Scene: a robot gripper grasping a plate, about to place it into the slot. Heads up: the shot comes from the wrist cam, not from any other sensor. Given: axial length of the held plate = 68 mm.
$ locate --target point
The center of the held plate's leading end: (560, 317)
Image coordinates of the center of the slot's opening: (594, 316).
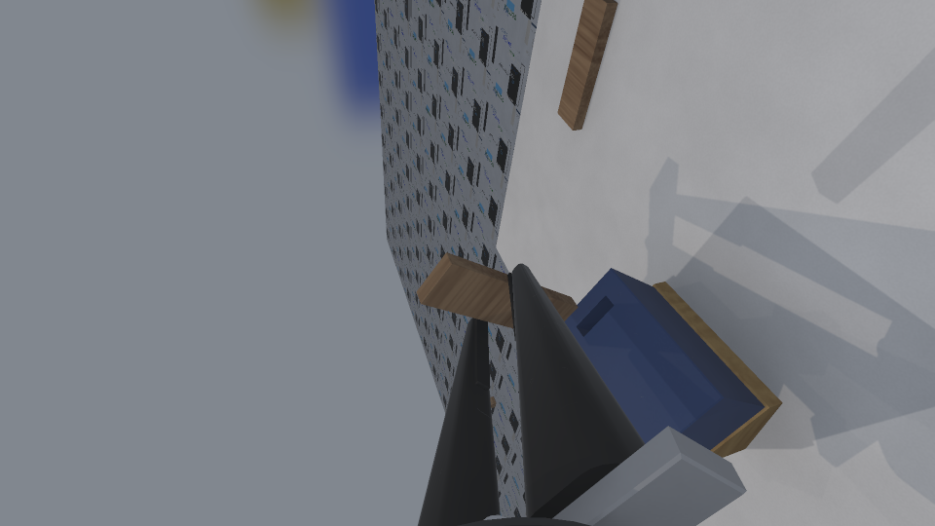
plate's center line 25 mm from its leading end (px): (519, 305)
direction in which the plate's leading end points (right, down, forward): [0.75, 0.27, 0.60]
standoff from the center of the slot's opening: 1.41 cm
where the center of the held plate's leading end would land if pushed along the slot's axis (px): (580, 324)

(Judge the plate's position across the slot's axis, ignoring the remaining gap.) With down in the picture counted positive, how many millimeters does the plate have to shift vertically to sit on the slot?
-5.1 mm

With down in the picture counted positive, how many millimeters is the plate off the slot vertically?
5.1 mm

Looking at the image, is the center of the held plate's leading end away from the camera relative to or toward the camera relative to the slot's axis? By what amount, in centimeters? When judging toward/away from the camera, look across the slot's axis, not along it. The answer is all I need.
0.60 cm away

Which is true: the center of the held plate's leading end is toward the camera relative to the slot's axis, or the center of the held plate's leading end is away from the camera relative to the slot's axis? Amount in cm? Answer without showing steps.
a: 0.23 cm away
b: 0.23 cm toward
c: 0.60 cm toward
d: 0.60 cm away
d
